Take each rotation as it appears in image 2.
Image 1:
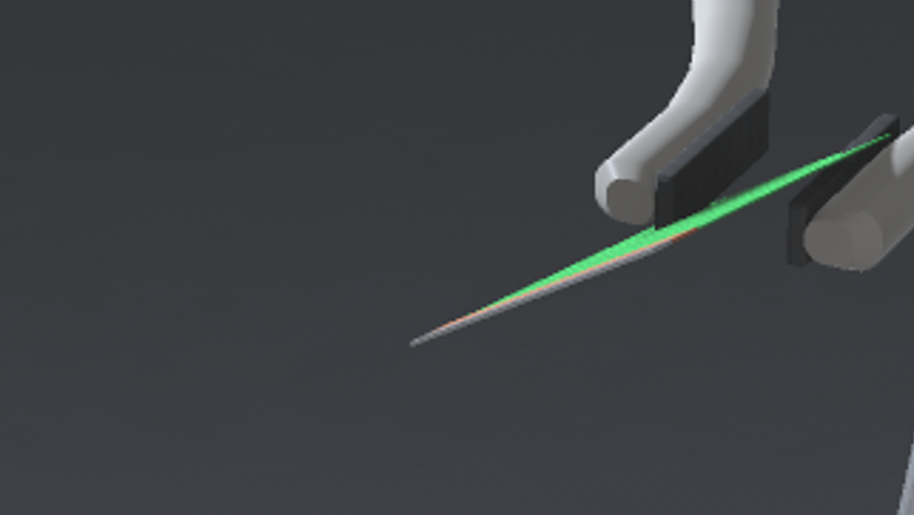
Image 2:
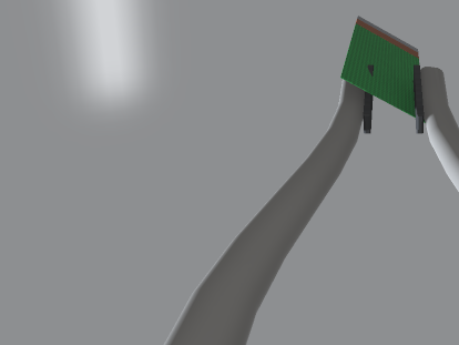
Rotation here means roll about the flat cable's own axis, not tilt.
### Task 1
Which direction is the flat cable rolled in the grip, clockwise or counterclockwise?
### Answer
clockwise
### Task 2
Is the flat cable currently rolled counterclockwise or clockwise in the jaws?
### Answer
clockwise
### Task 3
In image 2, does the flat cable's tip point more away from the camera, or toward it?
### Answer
away
